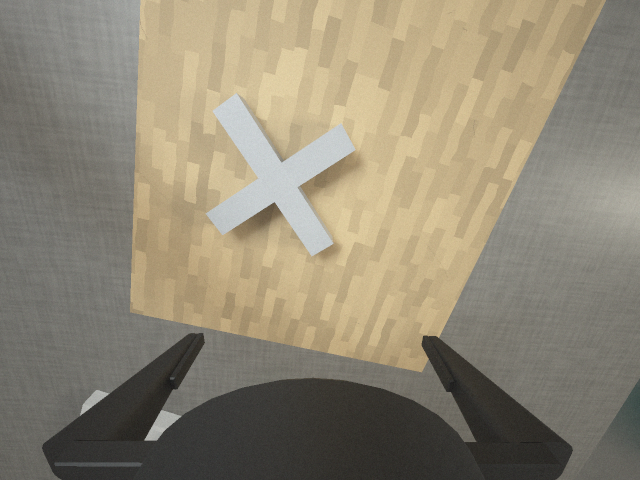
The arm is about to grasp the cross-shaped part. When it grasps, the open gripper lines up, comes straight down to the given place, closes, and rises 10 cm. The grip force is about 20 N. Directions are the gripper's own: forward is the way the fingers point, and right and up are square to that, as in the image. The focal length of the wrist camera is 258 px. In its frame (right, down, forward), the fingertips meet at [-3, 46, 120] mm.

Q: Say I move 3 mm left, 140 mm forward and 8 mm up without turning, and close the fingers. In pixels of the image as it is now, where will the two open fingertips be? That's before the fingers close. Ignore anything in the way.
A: [260, 231] and [364, 233]

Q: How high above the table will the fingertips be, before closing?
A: 15 mm

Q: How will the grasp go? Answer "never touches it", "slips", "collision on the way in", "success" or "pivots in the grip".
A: pivots in the grip
